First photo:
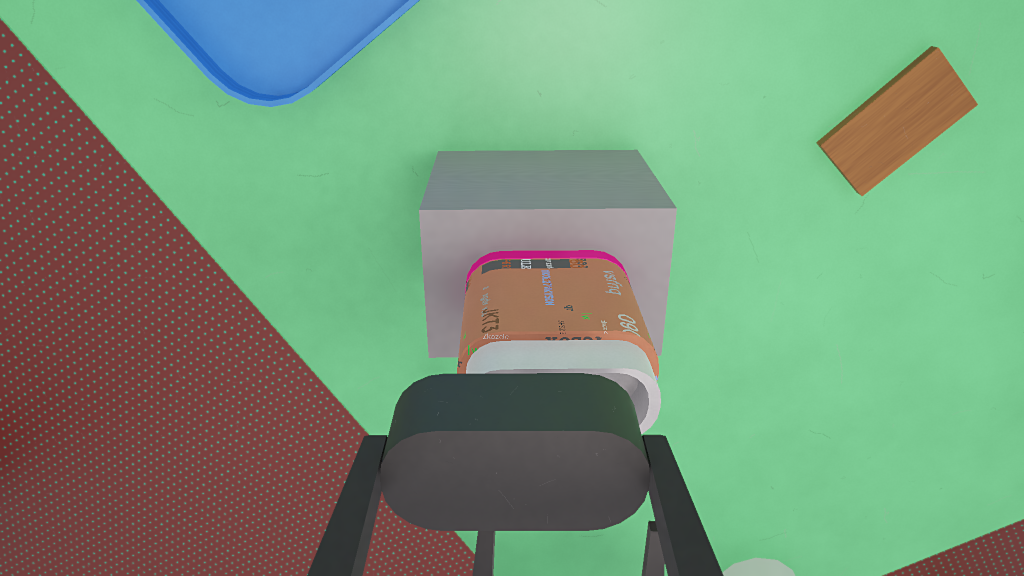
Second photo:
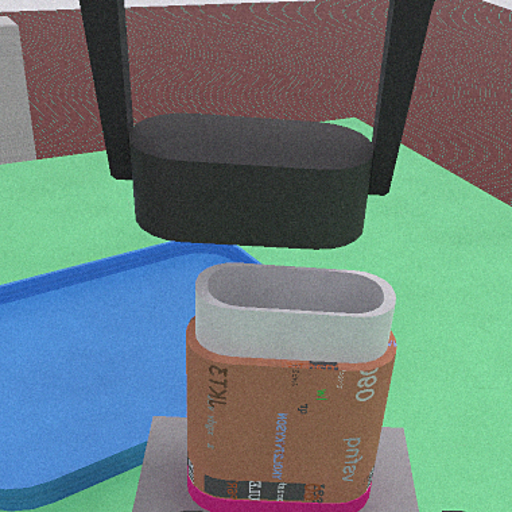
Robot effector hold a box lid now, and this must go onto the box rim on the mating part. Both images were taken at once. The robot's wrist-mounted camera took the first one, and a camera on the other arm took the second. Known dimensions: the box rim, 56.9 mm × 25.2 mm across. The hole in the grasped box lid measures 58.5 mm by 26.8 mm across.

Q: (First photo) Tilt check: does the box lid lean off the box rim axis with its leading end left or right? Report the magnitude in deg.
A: Right, 1 degree

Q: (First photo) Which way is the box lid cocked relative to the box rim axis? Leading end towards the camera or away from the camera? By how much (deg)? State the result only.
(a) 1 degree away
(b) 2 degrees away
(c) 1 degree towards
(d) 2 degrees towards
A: d

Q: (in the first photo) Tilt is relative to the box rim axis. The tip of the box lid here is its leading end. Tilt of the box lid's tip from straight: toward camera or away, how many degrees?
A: Toward, 2°

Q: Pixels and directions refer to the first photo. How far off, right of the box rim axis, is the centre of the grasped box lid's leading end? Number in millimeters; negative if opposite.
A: -13

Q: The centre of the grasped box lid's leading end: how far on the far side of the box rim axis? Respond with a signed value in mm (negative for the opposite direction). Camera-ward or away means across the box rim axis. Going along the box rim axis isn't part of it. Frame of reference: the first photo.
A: -9

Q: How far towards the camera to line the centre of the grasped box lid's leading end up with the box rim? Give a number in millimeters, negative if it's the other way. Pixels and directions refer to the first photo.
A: -9

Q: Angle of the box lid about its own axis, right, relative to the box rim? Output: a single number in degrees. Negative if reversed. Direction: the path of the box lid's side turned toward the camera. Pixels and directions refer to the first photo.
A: 0
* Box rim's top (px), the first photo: (562, 405)
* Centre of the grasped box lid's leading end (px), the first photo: (514, 421)
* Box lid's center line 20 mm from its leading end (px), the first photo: (514, 475)
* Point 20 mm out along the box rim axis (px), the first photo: (567, 450)
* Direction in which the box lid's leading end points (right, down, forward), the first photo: [0.00, -0.47, 0.88]
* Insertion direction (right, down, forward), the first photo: [-0.01, -0.44, 0.90]
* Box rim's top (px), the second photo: (296, 288)
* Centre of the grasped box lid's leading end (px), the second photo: (251, 218)
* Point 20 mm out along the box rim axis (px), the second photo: (302, 224)
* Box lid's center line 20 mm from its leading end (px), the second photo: (253, 149)
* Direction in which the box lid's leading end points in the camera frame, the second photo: [-0.08, 0.78, 0.62]
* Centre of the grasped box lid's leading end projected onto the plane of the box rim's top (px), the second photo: (248, 272)
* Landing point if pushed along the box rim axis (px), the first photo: (513, 384)

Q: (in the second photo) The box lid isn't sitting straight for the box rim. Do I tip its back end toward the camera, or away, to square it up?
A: Away

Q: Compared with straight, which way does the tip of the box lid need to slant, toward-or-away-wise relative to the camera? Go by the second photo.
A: Toward the camera
